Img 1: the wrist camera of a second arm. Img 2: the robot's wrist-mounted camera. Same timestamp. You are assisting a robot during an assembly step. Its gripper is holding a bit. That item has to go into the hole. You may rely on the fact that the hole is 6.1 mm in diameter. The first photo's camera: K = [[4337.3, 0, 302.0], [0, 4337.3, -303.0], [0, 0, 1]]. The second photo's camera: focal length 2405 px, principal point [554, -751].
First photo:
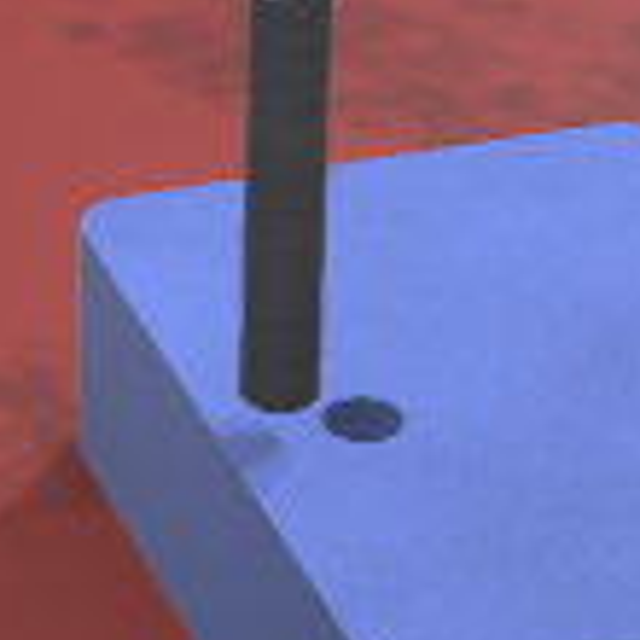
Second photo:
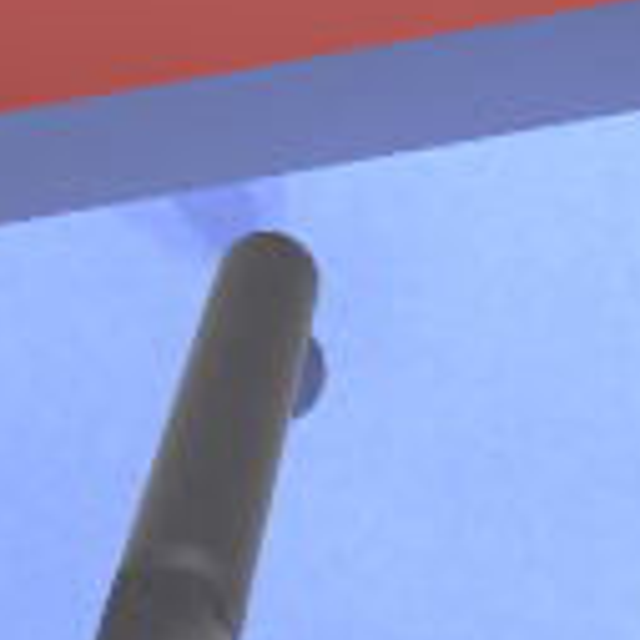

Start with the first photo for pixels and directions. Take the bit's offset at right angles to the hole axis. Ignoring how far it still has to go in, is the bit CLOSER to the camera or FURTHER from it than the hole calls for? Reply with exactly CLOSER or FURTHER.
CLOSER

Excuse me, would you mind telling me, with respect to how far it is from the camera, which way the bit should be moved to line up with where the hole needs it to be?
Farther from the camera
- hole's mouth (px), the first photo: [362, 419]
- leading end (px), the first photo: [279, 397]
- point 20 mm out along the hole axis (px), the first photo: [372, 171]
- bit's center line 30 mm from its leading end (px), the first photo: [290, 17]
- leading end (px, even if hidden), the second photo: [268, 279]
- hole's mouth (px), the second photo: [271, 370]
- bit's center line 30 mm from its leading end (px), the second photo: [184, 579]
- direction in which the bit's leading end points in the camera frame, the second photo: [0.00, 0.00, 1.00]
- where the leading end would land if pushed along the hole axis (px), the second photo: [273, 262]
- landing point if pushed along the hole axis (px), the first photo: [278, 424]
